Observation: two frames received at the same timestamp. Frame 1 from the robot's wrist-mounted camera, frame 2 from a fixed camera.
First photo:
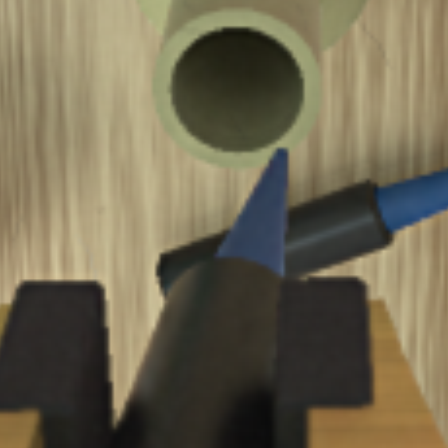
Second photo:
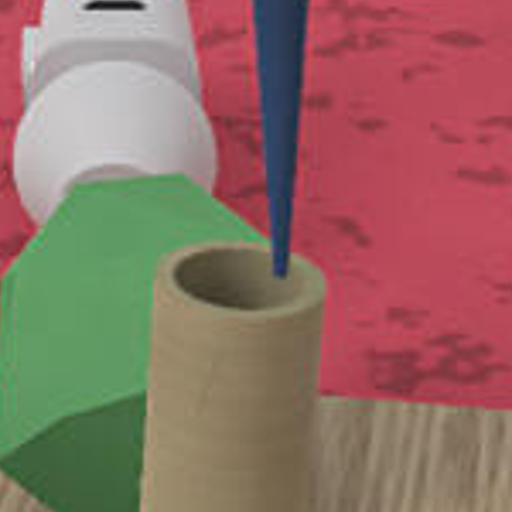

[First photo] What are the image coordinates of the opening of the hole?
(237, 90)
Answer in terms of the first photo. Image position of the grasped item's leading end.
(281, 154)
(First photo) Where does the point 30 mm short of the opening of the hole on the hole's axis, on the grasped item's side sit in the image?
(224, 210)
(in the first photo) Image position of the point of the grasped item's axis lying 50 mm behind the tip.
(221, 361)
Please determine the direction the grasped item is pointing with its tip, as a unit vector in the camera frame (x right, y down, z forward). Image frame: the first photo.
[0.08, -0.36, 0.93]
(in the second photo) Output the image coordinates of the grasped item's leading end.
(280, 275)
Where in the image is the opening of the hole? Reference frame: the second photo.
(240, 278)
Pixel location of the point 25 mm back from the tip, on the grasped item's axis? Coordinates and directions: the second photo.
(280, 39)
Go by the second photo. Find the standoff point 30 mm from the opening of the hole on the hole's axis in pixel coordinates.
(259, 9)
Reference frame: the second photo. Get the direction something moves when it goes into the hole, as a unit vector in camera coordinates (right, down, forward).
[-0.04, 0.95, 0.31]
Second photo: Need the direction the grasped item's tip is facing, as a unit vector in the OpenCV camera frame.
[0.02, 0.97, 0.23]
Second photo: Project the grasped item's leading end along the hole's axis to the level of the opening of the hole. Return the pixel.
(278, 308)
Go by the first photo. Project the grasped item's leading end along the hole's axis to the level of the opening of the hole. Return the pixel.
(282, 140)
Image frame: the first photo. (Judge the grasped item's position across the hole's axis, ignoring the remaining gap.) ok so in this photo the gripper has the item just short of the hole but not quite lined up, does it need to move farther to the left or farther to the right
farther to the left
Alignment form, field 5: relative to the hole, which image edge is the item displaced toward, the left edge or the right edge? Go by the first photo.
Right edge
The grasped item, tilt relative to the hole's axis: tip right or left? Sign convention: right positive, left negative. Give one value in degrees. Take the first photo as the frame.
5
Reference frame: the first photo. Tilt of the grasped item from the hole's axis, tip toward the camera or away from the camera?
away
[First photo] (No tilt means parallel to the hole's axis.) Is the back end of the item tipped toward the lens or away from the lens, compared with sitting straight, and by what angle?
Toward the lens, 4°
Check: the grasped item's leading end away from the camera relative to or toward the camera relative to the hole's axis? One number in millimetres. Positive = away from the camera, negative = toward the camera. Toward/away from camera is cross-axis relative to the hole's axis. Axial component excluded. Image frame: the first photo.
5.2
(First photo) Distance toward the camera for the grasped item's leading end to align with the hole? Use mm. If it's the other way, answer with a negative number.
5.2
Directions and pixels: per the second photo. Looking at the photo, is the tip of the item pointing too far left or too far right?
It's pointing too far right.
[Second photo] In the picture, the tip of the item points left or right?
right
